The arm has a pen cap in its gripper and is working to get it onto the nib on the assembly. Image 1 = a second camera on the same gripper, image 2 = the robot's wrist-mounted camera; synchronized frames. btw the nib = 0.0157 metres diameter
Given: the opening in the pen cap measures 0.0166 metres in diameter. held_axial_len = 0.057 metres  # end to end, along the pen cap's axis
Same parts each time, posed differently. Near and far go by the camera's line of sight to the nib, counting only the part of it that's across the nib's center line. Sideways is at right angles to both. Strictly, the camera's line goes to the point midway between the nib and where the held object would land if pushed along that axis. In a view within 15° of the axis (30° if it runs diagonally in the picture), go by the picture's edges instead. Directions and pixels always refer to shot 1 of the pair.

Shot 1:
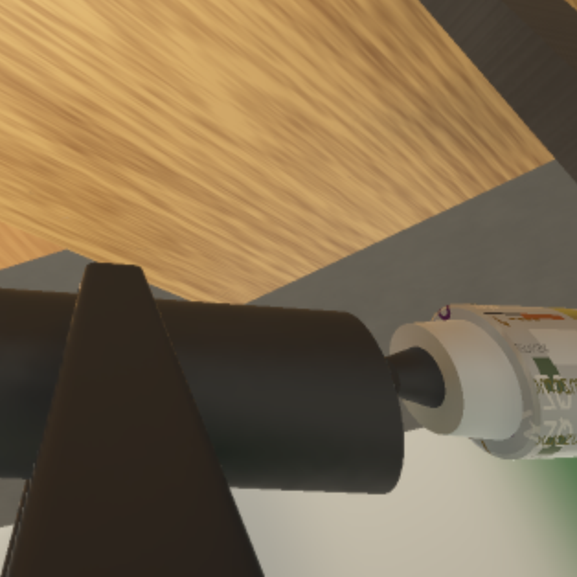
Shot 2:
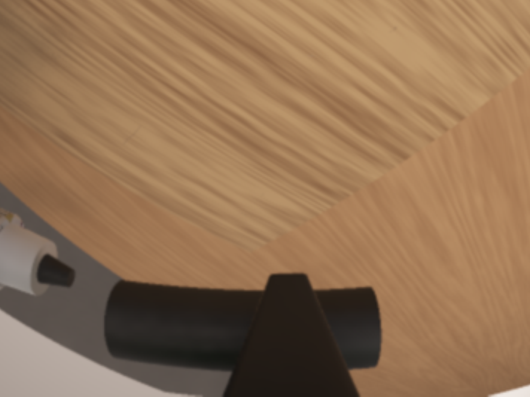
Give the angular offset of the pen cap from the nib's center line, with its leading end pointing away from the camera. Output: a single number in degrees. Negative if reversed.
-11

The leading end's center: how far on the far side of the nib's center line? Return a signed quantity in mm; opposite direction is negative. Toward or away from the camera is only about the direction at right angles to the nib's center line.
-7.3

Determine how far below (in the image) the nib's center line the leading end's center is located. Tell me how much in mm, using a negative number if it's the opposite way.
2.2
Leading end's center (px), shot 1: (360, 395)
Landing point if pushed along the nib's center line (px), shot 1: (428, 395)

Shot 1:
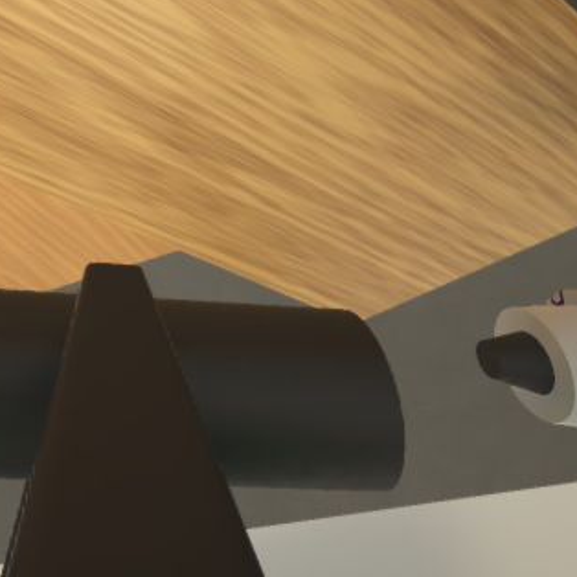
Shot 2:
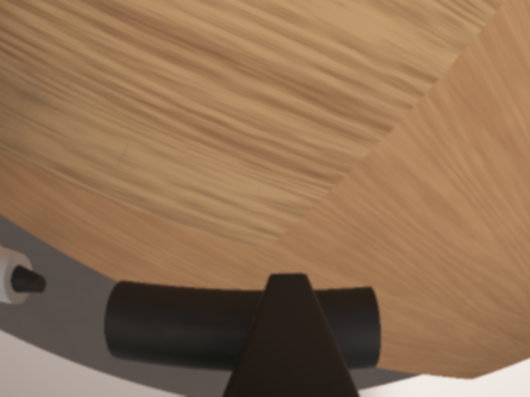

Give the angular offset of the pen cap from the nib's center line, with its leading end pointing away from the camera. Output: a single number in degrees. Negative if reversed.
-1

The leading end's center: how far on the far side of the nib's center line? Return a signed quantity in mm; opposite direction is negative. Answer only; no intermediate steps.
-2.0

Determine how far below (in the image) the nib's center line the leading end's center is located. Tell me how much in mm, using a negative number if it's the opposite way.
4.9
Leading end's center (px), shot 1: (361, 393)
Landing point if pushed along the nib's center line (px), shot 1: (510, 402)

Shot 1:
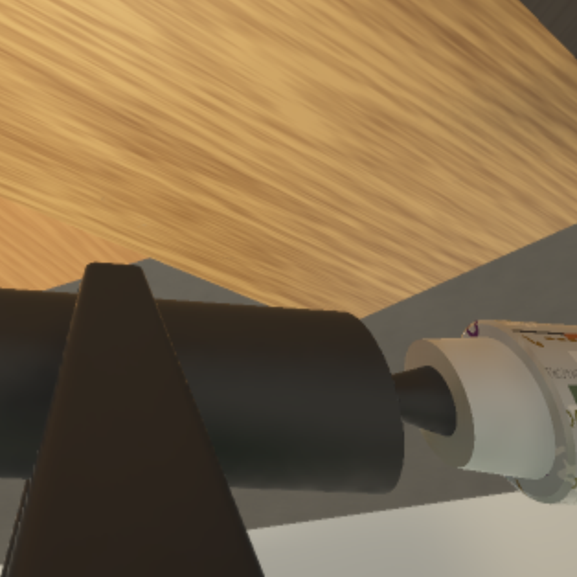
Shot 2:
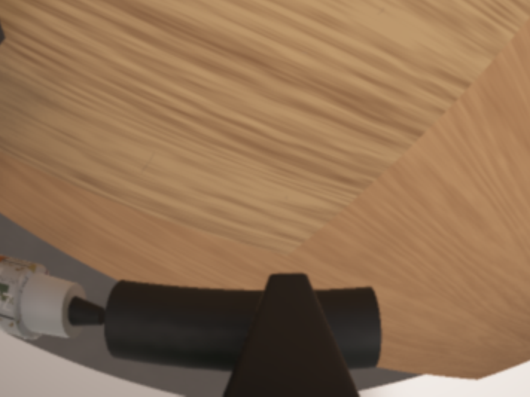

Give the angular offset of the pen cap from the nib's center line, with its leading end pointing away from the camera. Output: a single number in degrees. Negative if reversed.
0

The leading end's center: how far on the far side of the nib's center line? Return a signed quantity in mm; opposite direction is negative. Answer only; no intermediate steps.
0.0

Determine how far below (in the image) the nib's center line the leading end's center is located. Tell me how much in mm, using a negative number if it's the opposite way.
0.0
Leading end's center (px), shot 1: (360, 395)
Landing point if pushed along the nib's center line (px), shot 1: (389, 397)

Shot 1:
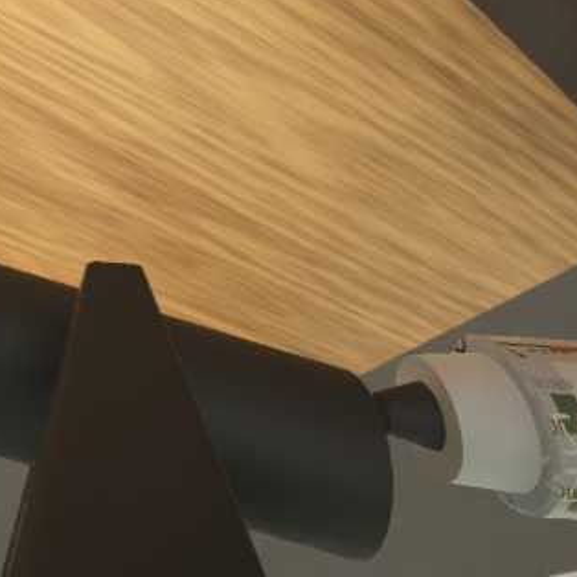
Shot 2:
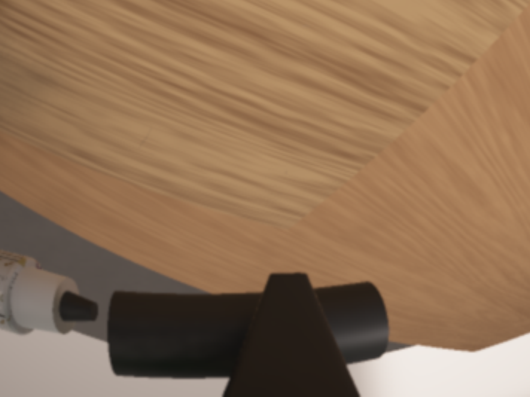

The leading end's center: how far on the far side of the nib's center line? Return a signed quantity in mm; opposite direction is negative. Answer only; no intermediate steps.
0.0

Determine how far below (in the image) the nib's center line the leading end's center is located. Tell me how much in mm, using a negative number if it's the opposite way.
4.9
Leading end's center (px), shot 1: (347, 456)
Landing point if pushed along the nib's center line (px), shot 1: (391, 458)
